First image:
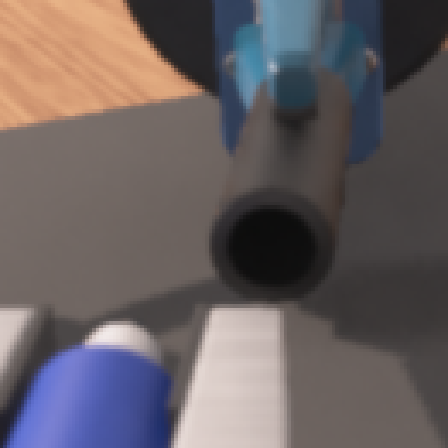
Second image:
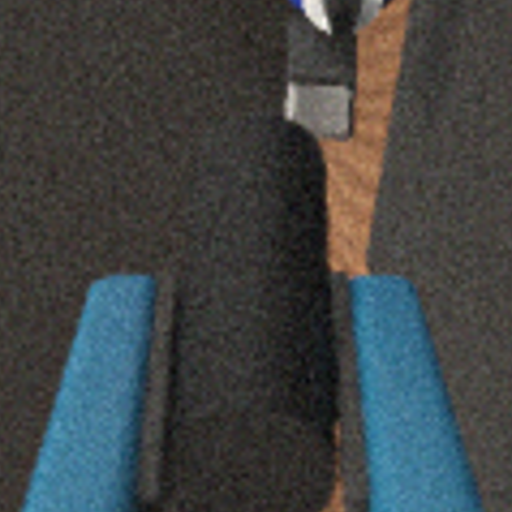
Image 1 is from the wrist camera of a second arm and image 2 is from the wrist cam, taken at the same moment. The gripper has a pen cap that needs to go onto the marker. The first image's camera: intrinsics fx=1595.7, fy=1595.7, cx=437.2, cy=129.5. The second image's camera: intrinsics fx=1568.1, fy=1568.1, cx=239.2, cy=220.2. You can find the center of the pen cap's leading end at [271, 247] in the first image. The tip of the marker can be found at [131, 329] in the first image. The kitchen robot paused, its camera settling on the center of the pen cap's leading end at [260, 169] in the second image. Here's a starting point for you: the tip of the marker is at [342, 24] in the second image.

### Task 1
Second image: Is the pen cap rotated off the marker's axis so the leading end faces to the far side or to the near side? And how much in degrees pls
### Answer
1° to the near side

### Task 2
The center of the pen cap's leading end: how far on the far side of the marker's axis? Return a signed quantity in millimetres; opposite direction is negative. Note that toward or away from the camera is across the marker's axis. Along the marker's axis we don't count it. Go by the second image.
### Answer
14

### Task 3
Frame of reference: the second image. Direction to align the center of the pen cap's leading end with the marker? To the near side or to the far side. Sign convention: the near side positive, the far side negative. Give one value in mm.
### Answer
14

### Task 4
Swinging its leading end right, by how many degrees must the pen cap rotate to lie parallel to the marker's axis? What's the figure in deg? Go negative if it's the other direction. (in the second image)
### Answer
1

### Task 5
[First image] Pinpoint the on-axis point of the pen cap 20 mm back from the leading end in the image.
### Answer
[287, 176]

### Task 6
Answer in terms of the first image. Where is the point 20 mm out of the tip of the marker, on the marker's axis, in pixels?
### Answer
[157, 246]

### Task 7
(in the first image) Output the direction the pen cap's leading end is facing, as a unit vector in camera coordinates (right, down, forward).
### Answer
[0.01, 0.33, -0.94]

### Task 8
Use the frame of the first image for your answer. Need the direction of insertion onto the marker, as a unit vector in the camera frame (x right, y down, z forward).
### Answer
[0.03, 0.35, -0.94]

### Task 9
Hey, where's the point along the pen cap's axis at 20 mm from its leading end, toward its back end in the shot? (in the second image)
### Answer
[256, 290]

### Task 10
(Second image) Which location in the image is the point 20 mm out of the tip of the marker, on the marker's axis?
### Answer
[344, 126]

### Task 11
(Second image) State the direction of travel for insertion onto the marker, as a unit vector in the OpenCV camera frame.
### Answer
[0.05, -0.52, 0.85]

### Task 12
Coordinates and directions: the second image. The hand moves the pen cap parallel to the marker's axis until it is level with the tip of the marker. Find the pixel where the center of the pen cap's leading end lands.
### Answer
[261, 155]

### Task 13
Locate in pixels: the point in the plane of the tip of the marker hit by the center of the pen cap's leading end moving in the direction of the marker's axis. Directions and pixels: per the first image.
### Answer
[269, 258]
